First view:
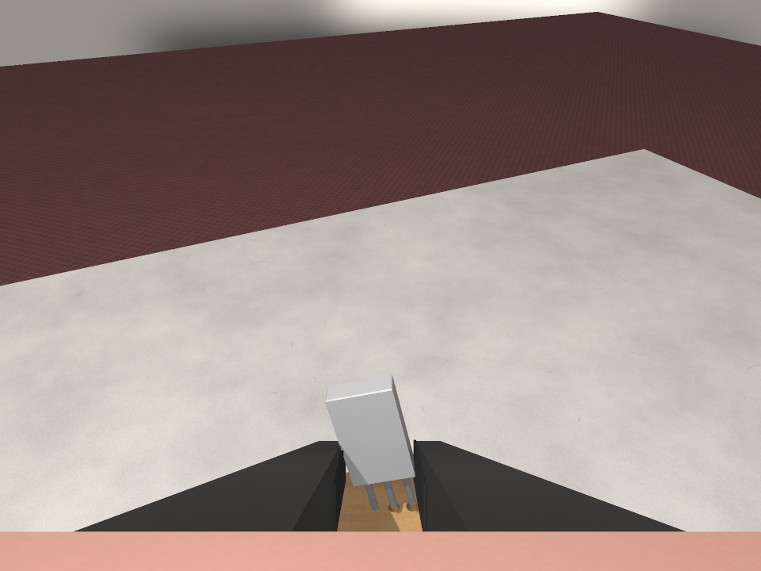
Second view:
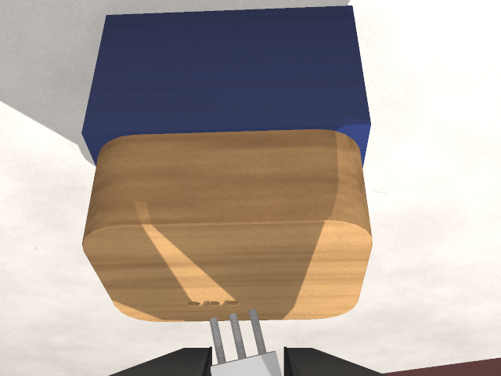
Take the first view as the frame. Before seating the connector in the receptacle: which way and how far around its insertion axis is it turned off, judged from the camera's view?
clockwise 3°

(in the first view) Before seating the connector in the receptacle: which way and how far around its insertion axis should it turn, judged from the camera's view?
counterclockwise 3°

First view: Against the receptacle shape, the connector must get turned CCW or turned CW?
CCW

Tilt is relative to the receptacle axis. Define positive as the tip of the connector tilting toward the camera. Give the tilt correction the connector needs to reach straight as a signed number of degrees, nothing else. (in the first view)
-8

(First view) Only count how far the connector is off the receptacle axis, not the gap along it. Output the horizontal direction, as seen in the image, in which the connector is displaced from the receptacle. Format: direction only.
left

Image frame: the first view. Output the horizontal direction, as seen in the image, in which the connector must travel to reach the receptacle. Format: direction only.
right

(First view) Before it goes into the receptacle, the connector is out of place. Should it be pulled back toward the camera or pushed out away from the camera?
Pushed out

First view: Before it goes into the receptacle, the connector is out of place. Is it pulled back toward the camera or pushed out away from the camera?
Pulled back

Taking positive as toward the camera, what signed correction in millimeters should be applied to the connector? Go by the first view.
-2.9 mm

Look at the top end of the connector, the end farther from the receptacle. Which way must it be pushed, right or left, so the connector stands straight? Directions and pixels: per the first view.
Right

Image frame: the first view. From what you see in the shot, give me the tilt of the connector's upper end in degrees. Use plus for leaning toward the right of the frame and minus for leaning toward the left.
-14°
